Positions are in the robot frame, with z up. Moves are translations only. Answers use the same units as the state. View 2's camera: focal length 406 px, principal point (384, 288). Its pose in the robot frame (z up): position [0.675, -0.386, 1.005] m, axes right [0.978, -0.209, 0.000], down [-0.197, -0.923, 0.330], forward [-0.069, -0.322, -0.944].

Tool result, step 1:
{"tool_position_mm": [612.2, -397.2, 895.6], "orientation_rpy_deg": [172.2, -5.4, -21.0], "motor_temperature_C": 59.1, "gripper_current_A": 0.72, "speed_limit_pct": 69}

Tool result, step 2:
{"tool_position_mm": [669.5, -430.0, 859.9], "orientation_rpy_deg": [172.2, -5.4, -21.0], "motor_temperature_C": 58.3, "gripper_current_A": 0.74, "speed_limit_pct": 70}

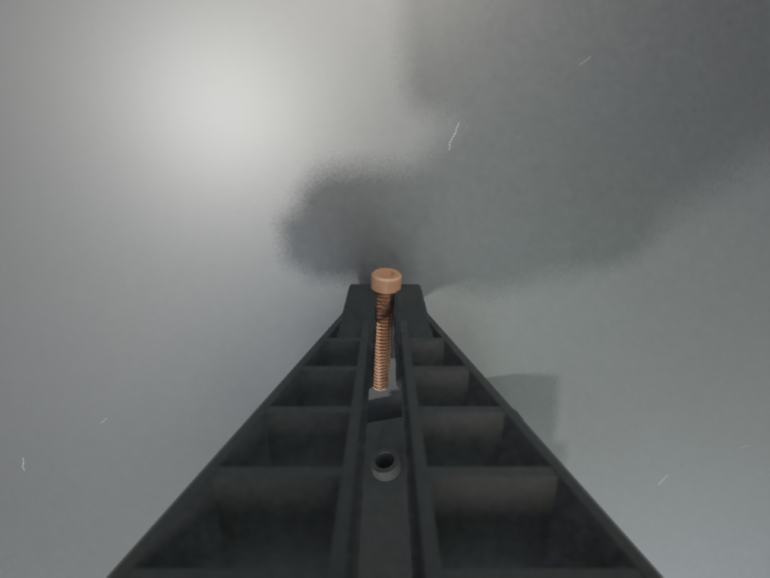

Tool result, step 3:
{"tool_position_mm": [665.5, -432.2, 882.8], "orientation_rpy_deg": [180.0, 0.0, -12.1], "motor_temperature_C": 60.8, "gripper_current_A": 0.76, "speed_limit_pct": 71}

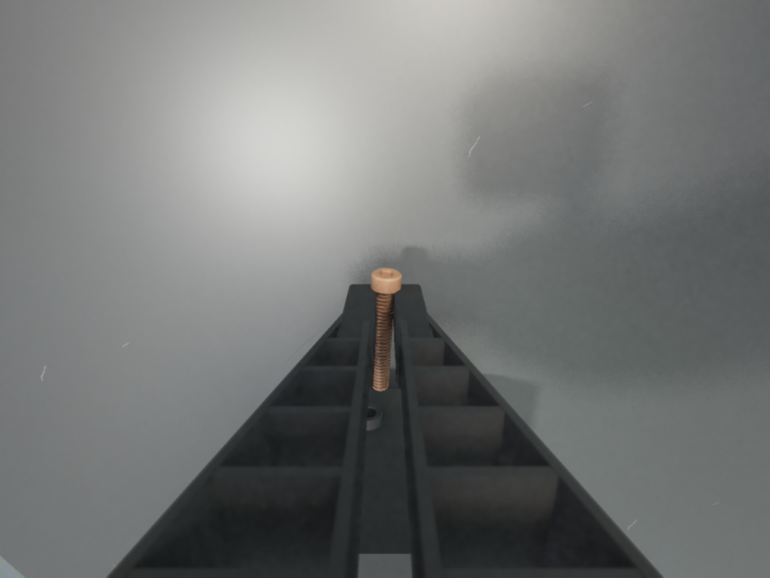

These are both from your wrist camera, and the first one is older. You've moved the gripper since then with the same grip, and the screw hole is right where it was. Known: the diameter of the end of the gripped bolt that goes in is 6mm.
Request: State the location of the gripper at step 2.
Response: [669.5, -430.0, 859.9]
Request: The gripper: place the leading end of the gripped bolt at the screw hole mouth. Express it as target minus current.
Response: [-6.4, -9.8, 0.0]
